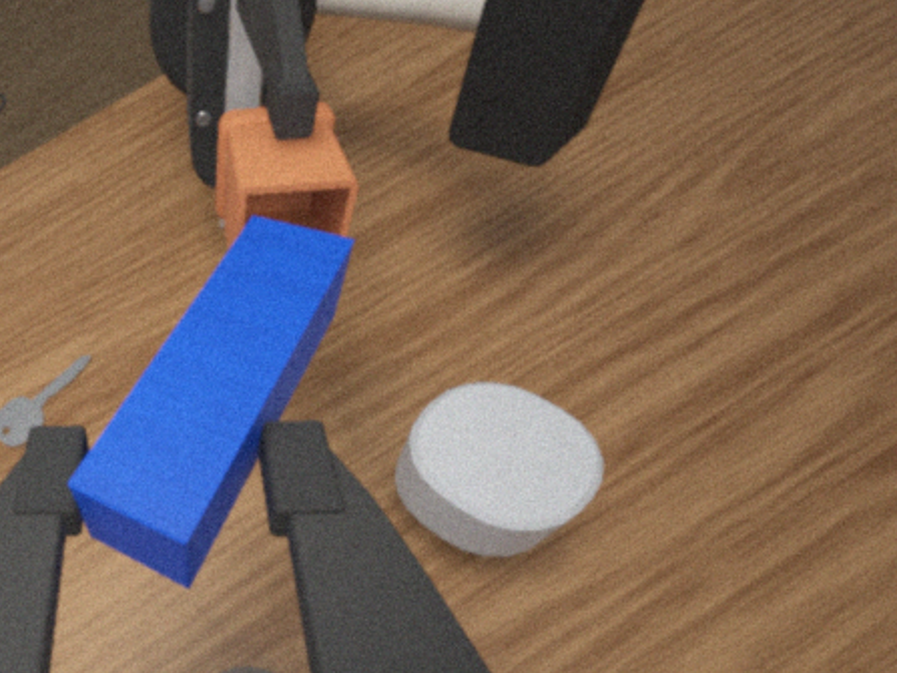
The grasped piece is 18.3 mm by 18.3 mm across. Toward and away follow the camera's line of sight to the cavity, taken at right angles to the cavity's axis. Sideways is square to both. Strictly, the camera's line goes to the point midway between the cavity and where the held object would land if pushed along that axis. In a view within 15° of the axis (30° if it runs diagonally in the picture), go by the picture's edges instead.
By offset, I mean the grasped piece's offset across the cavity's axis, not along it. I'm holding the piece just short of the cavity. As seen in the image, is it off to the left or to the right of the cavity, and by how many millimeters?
To the left, 0.6 mm

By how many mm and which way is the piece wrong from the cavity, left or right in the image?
0.6 mm left

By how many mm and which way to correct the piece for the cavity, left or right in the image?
0.6 mm right

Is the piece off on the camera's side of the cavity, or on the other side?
the camera's side

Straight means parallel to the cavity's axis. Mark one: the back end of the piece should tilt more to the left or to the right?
right

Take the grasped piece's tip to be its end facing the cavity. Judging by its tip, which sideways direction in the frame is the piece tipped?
Right

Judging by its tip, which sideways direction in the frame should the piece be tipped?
Left
